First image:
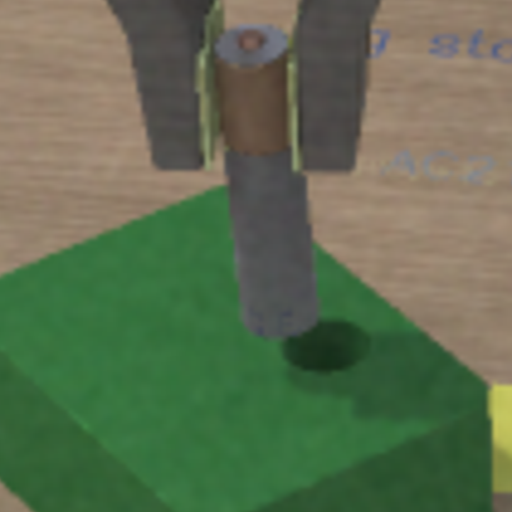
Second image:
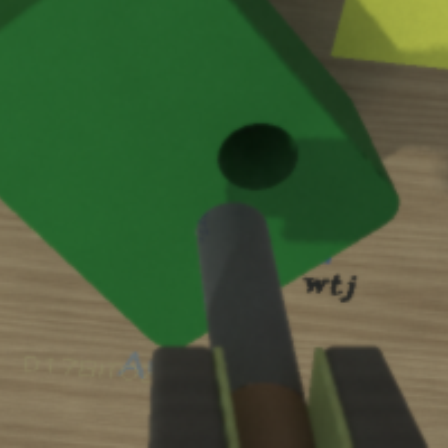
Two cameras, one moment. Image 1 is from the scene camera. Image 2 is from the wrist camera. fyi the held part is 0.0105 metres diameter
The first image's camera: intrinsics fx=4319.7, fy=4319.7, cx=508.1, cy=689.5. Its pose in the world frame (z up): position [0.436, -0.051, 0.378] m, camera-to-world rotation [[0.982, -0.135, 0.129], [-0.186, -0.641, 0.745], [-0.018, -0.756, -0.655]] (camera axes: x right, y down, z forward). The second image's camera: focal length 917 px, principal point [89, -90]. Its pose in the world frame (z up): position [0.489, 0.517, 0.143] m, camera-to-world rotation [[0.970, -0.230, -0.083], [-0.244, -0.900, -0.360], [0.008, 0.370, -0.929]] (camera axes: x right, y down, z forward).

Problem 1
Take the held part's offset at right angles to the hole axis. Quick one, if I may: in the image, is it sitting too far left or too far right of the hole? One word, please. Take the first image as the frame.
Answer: left
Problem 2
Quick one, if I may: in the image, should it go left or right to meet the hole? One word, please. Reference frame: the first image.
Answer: right
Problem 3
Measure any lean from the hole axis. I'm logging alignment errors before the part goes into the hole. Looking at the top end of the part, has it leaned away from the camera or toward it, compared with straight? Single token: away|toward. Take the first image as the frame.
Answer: toward
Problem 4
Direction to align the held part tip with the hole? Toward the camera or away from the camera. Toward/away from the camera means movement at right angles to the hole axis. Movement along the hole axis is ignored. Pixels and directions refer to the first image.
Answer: away
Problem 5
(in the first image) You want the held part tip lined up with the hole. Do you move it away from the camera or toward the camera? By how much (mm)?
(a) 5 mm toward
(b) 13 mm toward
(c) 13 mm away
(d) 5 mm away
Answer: d
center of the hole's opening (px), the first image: [325, 345]
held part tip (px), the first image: [281, 317]
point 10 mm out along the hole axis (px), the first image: [322, 285]
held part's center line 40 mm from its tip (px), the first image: [254, 70]
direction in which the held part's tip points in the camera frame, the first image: [0.05, 0.74, 0.68]
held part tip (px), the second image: [231, 228]
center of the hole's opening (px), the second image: [257, 157]
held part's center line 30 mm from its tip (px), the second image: [262, 411]
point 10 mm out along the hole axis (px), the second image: [270, 200]
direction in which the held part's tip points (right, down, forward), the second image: [0.02, -0.40, 0.92]
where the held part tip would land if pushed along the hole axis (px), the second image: [222, 189]
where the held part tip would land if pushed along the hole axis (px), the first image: [284, 370]
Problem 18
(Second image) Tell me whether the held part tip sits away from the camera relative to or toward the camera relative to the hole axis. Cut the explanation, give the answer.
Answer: away
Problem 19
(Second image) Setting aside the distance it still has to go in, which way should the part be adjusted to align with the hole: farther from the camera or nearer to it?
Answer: Nearer
